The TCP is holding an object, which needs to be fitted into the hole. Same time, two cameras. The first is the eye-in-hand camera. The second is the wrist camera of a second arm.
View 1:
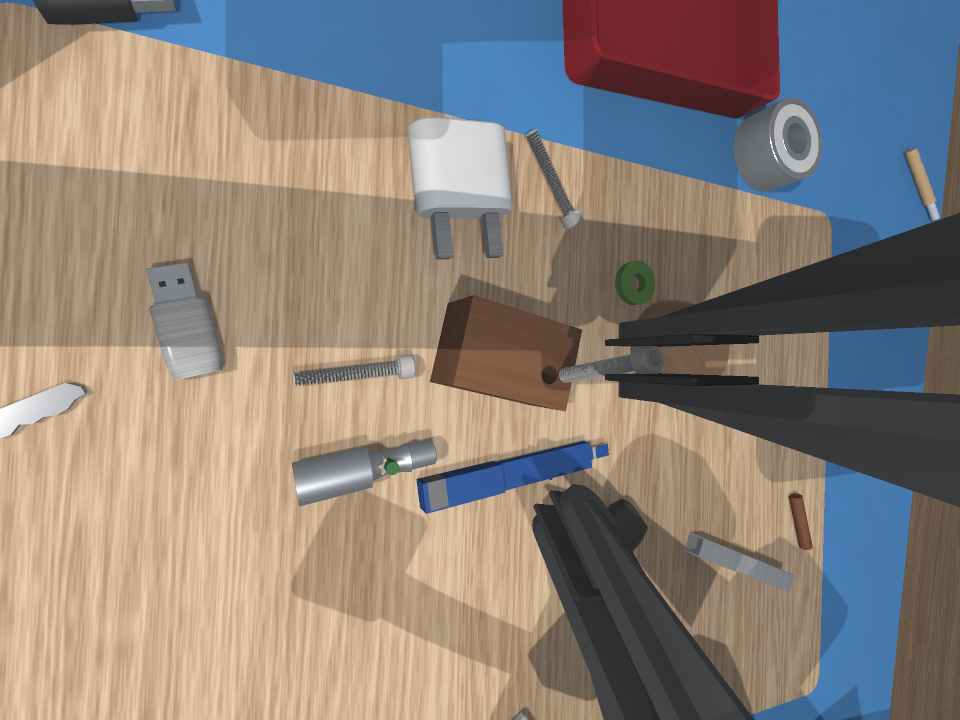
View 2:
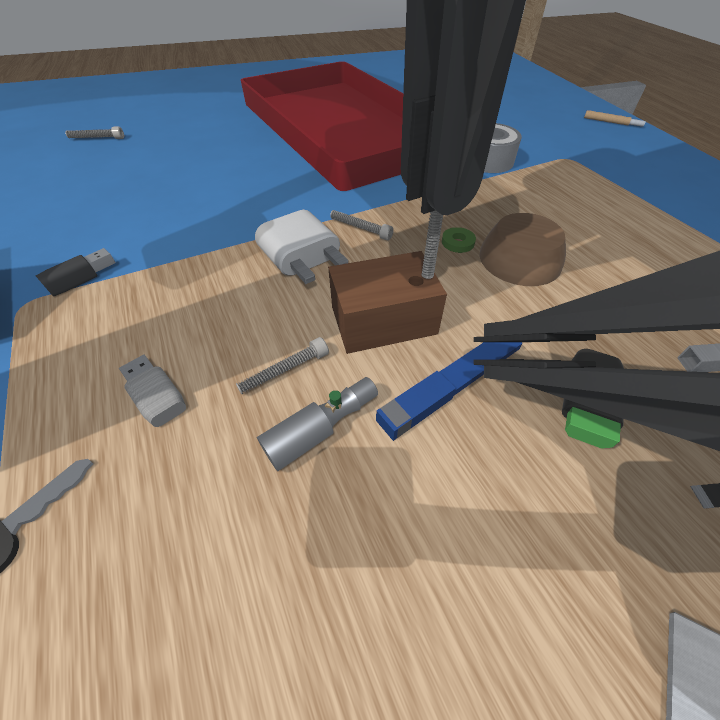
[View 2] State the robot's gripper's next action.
Tilt the object's back end 11 deg toward the viewer, pivoting on its leading end. Shift the object 0.005 m to the left and 0.004 m toward the viewer. Then guide it straight in.

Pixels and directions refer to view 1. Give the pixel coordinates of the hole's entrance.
(549, 375)

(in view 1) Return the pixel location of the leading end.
(564, 375)

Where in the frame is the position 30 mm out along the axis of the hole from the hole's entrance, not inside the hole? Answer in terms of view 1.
(596, 377)

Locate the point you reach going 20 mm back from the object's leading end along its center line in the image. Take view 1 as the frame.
(600, 368)

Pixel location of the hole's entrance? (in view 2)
(416, 280)

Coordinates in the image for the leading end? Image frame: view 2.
(427, 275)

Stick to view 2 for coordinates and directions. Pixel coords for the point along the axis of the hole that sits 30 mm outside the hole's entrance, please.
(423, 225)

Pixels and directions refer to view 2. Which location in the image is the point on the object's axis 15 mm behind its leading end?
(431, 246)

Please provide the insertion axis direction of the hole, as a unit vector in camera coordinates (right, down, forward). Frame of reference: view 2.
[-0.01, 0.63, 0.78]

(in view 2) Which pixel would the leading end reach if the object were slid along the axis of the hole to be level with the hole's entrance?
(427, 276)

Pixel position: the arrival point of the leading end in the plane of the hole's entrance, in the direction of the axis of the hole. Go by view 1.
(563, 375)

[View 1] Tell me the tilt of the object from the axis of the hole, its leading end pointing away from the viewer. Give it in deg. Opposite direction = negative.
-6

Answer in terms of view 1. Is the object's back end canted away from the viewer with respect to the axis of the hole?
Yes
